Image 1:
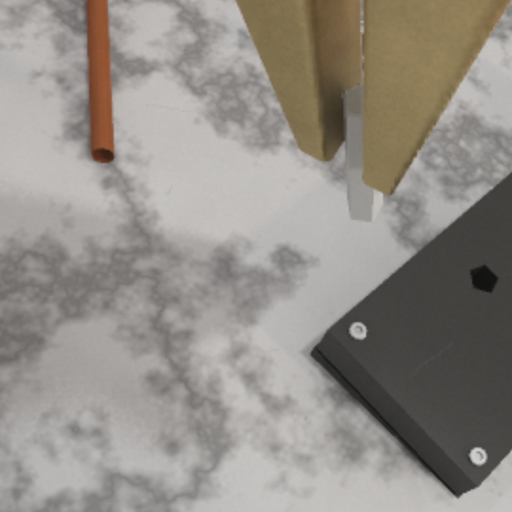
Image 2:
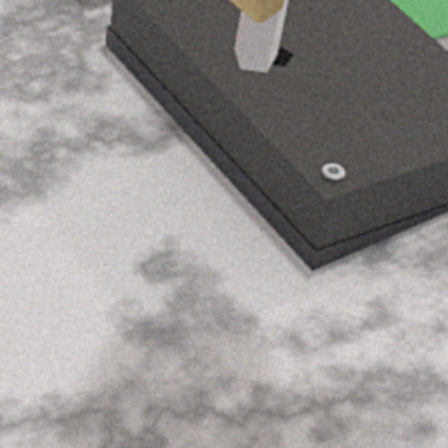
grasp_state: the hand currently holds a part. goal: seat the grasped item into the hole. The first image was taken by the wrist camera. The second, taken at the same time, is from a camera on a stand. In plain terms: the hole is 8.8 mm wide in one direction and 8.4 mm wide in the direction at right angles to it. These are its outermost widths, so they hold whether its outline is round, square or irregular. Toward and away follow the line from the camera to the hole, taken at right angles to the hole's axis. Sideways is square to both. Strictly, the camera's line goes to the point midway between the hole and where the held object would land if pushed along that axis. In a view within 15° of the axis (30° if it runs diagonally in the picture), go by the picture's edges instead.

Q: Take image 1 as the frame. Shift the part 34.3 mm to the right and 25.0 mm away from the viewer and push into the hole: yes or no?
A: No. Tilt the part's rear end 11.2 deg to the right and 12.2 deg away from the viewer, pivoting on its tip. Then make that move, and slide it straight in.
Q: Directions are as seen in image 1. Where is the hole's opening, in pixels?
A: (483, 278)
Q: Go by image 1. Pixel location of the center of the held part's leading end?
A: (364, 208)
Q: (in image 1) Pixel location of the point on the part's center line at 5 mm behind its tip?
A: (364, 196)
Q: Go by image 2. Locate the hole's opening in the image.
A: (274, 55)
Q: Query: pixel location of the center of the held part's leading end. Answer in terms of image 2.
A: (254, 57)
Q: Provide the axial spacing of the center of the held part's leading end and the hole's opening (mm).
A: 28.1 mm
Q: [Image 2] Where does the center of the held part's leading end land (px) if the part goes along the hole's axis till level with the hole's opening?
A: (237, 173)
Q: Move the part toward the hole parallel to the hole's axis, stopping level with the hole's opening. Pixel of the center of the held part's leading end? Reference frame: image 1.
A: (334, 265)
